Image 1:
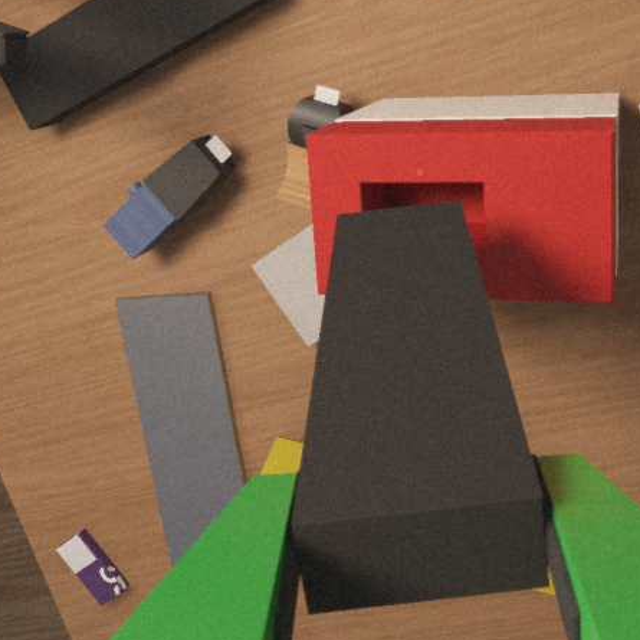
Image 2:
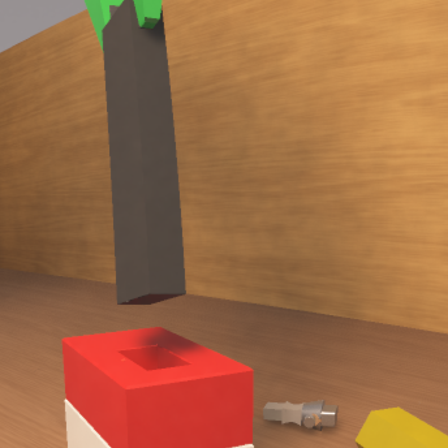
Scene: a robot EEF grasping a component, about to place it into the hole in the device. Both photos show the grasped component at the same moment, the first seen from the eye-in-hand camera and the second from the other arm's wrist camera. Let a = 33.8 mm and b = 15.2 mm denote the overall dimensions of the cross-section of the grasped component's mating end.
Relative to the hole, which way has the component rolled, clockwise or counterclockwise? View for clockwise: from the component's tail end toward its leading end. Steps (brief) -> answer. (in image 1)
Across its leading end, its midline runs from (341, 240) to (463, 225)
Matched to the hole, that would run from (340, 236) to (463, 228)
So it's rolled about 3° counterclockwise
Answer: counterclockwise
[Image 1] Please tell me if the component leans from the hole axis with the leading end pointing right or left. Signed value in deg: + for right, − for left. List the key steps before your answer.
Leading end at (402, 232)
50 mm back along its center line: (406, 309)
If it were straight, that would be at (348, 290)
The difference has a component of 56.7 px right
At about 4.37 px/mm, that's 56.7 / 4.37 = 13.0 mm
Its tail end leans asin(13.0 / 50) = 15° that way, so its leading end points left
Answer: -15
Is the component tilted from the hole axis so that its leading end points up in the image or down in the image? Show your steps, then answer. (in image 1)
Leading end at (402, 232)
50 mm back along its center line: (406, 309)
If it were straight, that would be at (348, 290)
The difference has a component of 17.6 px down in the image
At about 4.29 px/mm, that's 17.6 / 4.29 = 4.1 mm
Its tail end leans asin(4.1 / 50) = 5° that way, so its leading end points up in the image
Answer: up
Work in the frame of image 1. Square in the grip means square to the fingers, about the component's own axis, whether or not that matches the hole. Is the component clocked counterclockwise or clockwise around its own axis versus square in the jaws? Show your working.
Across its leading end, its midline runs from (341, 240) to (463, 225)
Square in the fingers, that would run from (340, 236) to (463, 228)
So it's rolled about 3° counterclockwise
Answer: counterclockwise
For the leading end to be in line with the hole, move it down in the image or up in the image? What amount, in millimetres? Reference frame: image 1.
down, 0.4 mm
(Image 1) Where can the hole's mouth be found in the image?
(422, 213)
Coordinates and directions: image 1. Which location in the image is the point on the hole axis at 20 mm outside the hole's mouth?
(406, 230)
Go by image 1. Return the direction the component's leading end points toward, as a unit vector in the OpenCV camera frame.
[-0.03, -0.31, 0.95]
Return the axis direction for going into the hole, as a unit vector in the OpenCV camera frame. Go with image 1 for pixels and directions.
[0.23, -0.22, 0.95]
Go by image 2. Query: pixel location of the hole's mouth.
(152, 356)
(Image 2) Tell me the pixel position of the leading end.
(150, 299)
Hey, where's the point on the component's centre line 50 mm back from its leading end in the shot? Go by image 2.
(143, 179)
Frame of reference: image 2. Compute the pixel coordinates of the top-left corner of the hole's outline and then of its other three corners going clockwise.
(116, 350), (157, 344), (193, 364), (147, 370)
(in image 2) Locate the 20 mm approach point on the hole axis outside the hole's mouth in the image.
(150, 308)
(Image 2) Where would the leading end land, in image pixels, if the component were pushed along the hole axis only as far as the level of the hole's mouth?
(152, 357)
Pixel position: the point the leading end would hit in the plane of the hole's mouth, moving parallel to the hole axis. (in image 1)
(420, 212)
